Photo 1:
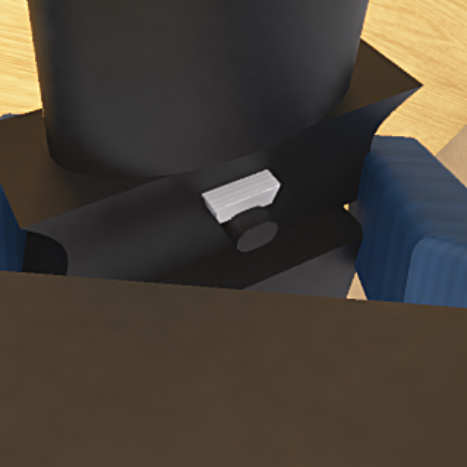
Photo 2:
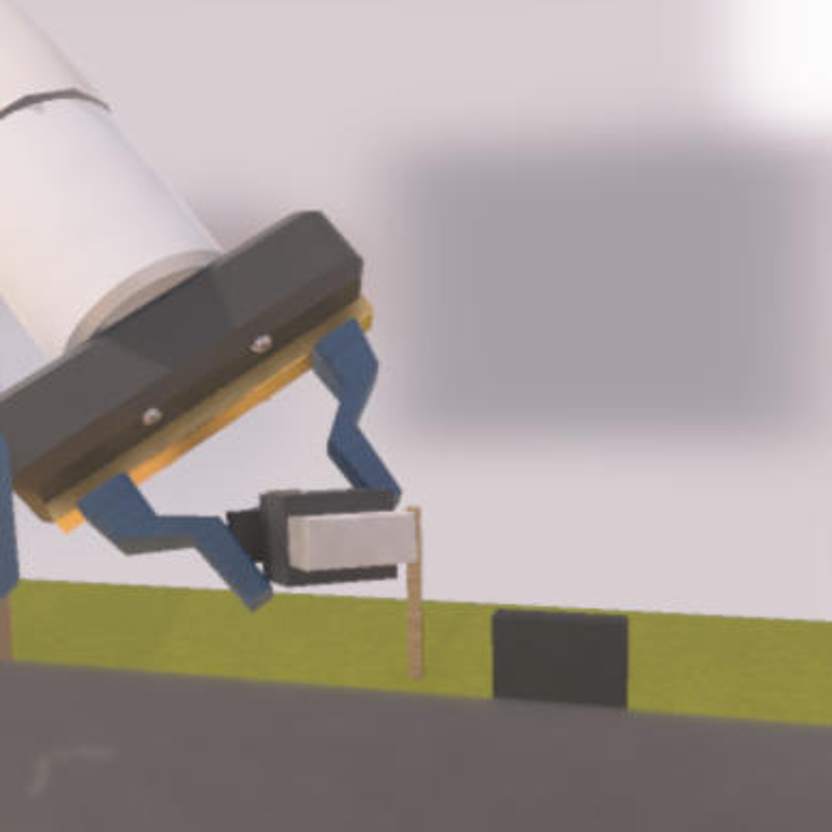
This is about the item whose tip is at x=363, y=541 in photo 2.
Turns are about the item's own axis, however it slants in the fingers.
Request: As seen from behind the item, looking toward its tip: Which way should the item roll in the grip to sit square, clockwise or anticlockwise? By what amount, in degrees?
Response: 32 degrees clockwise
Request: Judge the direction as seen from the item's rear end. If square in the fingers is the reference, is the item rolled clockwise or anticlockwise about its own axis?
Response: Anticlockwise
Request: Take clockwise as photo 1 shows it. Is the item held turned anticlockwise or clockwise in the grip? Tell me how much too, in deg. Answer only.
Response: 32 degrees anticlockwise
